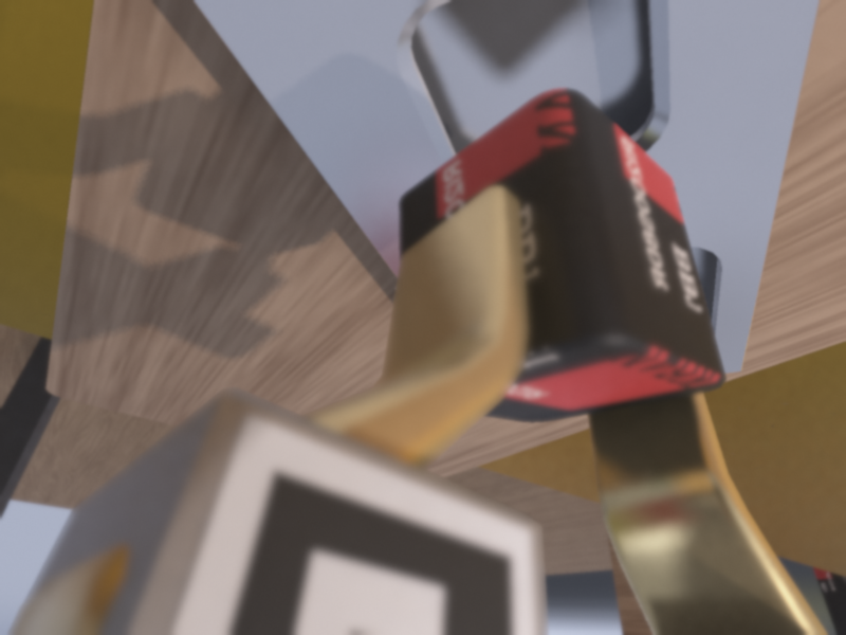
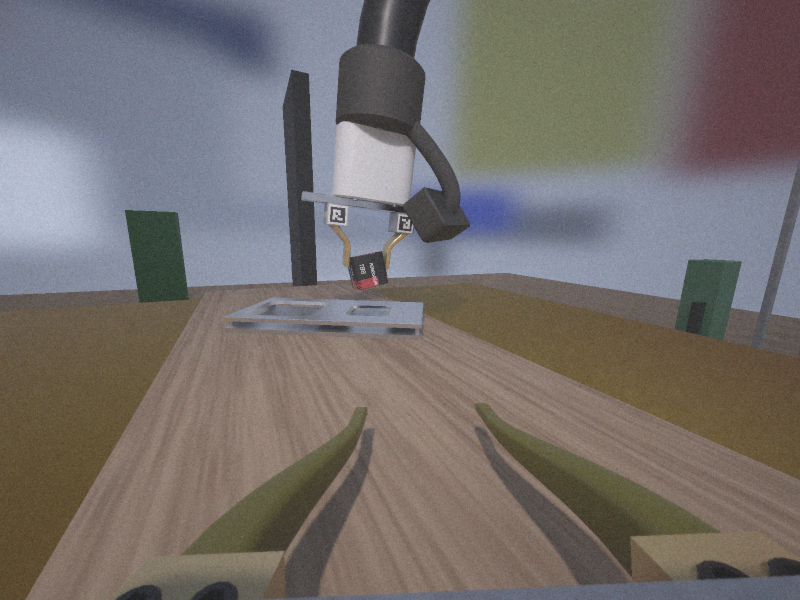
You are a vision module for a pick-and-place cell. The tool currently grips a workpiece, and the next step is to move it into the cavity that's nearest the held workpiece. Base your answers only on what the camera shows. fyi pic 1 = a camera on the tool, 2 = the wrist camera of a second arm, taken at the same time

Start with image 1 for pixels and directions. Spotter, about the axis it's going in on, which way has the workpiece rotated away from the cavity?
Counterclockwise
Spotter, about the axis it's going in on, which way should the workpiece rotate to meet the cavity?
Clockwise
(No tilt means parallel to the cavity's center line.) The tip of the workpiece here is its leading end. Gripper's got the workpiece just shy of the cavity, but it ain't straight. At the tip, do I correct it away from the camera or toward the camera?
Away
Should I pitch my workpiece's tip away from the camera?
Yes.
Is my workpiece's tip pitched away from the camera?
No.
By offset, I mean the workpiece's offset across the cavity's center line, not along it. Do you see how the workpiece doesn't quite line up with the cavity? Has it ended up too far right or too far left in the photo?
It's ended up too far left.
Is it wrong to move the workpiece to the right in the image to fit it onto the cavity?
No
